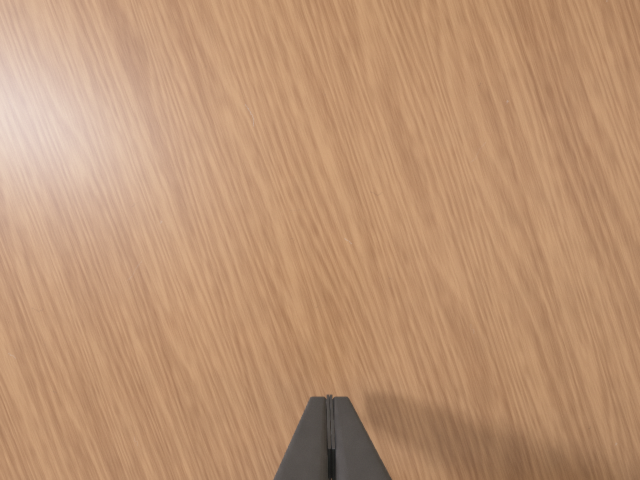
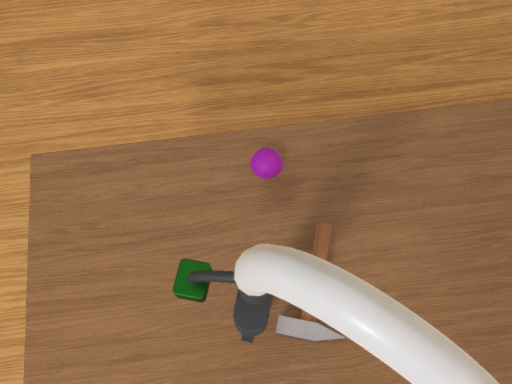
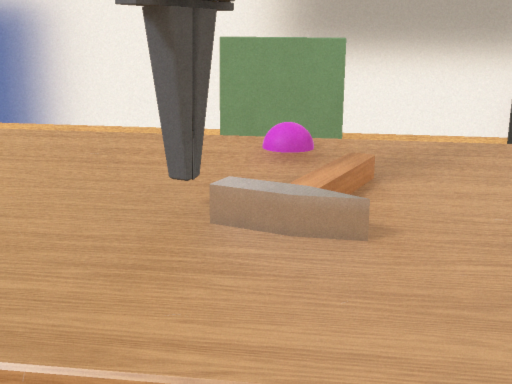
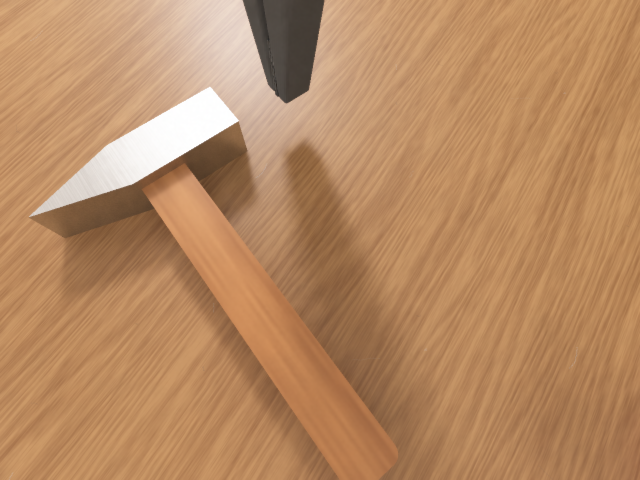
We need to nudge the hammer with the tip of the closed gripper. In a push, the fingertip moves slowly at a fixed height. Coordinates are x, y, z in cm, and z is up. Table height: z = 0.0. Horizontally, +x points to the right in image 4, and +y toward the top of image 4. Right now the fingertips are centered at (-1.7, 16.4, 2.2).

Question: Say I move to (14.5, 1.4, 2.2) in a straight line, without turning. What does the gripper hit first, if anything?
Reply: Nothing
